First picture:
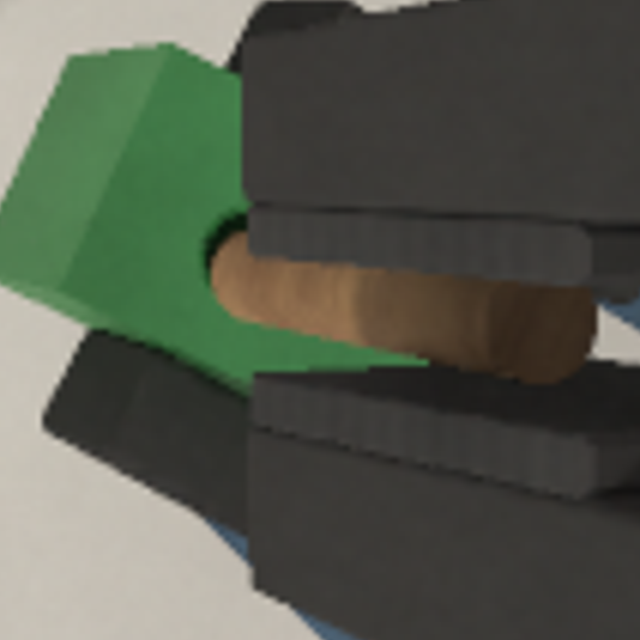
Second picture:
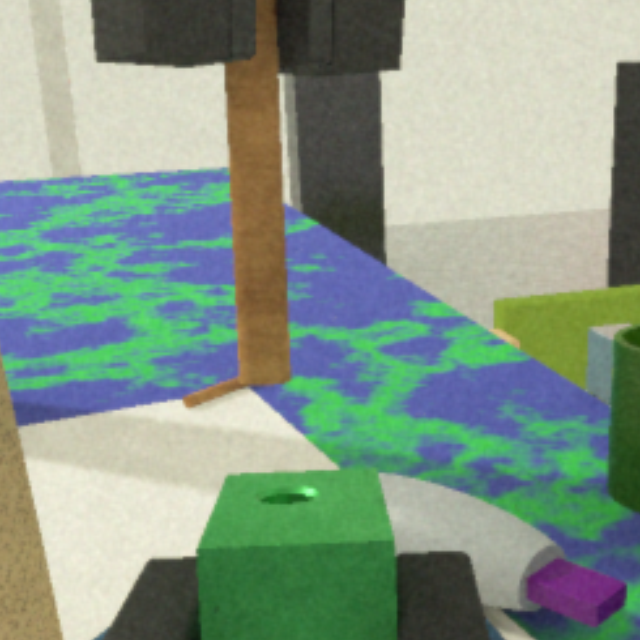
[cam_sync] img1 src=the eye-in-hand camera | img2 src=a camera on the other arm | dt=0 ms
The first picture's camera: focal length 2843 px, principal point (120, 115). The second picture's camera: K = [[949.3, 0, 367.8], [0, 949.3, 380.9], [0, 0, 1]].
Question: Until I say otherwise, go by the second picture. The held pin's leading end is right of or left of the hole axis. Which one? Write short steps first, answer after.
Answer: Tip at (265, 381), hole at (286, 495)
Gap along the axis ≈ 11.7 mm
Pushed straight in, it lands at (270, 489)
Its miss has a component of 16.4 px left
Scale that way ≈ 9.52 px/mm
Offset = 16.4 / 9.52 = 1.7 mm
Answer: Left
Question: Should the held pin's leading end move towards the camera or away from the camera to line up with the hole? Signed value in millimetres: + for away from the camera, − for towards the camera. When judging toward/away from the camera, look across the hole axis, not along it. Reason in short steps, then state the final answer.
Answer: The second picture: tip at (265, 381), hole at (286, 495)
The first picture: tip at (255, 275), hole at (251, 257)
Let g be the gap along the axis, d the offset away from the second picture's camera, and s the offset to the right in the second picture
s ≈ -1.7 mm
In the second picture it looks 12.0 mm out along the axis: 0.97 g + 0.26 d = 12.0
In the first picture it looks 0.4 mm out along the axis: 0.29 g - 0.93 d + 0.23 s = 0.4
Solving: g = 11.6 mm, d = 2.8 mm
Answer: -2.8
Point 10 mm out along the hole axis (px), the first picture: (298, 264)
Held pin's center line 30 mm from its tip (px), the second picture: (252, 86)
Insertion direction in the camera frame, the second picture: [0.03, 0.99, 0.14]
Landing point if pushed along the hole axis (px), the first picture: (203, 267)
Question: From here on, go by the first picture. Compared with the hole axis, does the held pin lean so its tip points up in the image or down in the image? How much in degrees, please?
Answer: 0 degrees
